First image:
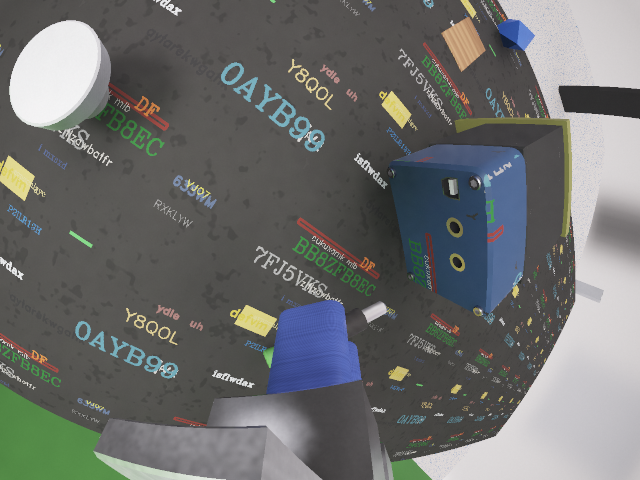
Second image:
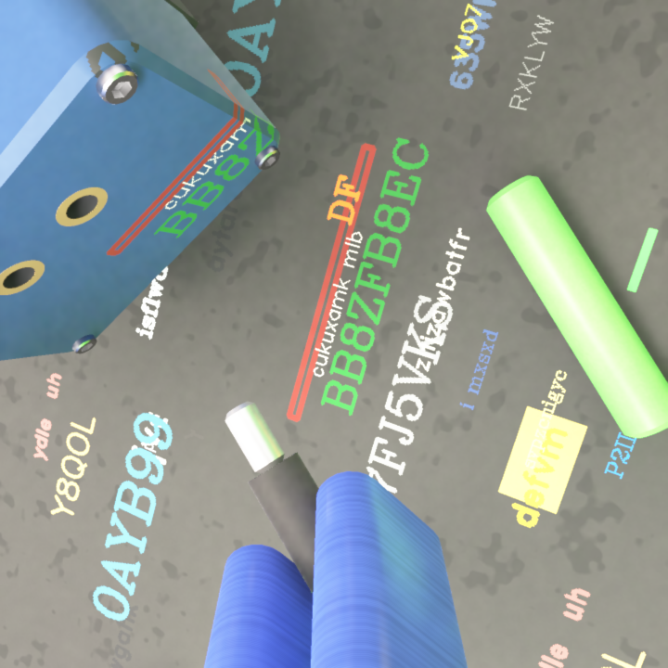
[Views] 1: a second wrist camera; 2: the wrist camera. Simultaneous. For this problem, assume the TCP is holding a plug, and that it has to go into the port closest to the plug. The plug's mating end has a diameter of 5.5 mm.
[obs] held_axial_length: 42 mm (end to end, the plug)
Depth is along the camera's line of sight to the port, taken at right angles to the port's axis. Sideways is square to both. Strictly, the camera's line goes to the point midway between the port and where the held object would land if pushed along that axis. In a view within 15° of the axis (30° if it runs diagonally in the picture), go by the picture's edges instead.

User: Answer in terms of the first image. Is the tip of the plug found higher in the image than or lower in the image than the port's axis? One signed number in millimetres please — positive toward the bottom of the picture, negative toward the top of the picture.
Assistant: -3.2
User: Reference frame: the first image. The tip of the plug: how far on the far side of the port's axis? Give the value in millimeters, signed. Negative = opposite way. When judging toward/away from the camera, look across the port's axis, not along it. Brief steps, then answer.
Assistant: The first image: tip at (383, 306), port at (457, 262)
The second image: tip at (237, 407), port at (82, 207)
Let g be the gap along the axis, d the offset away from the first image's camera, and s the offset downward in the first image
s ≈ -3.2 mm
In the first image it looks 33.3 mm out along the axis: 0.77 g + 0.64 d + 0.01 s = 33.3
In the second image it looks 0.9 mm across the axis (right is positive): 0.96 d + 0.29 s = 0.9
Solving: g = 41.7 mm, d = 1.9 mm
=> 1.9
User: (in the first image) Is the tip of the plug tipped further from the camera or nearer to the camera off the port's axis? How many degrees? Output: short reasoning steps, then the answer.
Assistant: Tip at (383, 306)
10 mm back along its center line: (363, 317)
If it were straight, that would be at (363, 319)
The difference has a component of 0.7 px nearer to the camera
At about 0.81 px/mm, that's 0.7 / 0.81 = 0.9 mm
Its tail end leans asin(0.9 / 10) = 5° that way, so its tip points further from the camera
=> Further, 5°
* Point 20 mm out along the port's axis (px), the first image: (428, 284)
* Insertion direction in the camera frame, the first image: [0.85, -0.42, 0.31]
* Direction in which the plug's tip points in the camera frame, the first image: [0.88, -0.32, 0.36]
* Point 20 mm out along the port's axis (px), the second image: (150, 300)
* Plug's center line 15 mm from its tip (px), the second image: (285, 489)
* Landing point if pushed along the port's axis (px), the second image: (93, 213)
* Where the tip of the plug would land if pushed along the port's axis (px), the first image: (451, 258)
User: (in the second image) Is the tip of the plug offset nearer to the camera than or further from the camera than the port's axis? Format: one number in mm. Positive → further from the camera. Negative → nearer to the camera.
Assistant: 3.6
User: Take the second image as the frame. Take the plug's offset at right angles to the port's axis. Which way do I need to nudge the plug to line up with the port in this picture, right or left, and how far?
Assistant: Left, 0.9 mm
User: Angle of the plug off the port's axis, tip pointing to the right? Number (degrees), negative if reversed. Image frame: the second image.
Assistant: 6
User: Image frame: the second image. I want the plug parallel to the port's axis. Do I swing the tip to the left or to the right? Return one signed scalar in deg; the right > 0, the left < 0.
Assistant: -6
